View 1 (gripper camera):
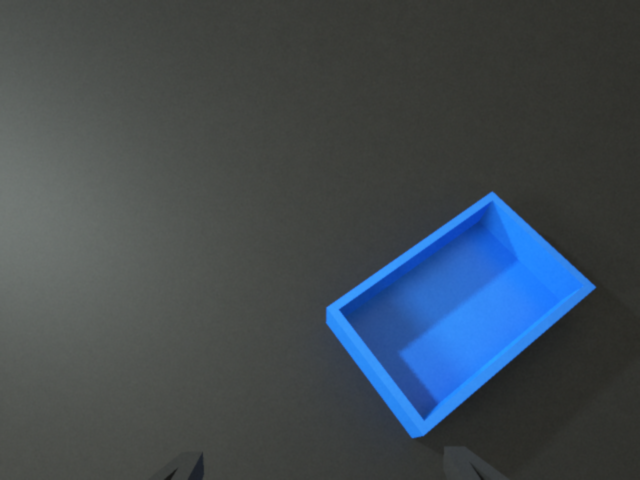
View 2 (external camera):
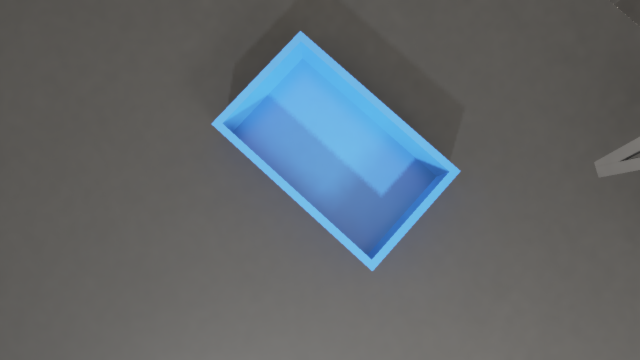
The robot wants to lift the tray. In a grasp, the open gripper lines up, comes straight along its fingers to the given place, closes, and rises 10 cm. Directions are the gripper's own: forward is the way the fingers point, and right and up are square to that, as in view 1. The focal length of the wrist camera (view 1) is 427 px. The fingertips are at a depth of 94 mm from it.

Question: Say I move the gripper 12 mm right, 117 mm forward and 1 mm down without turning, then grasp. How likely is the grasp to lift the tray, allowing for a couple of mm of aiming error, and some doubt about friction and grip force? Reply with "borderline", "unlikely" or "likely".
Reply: likely
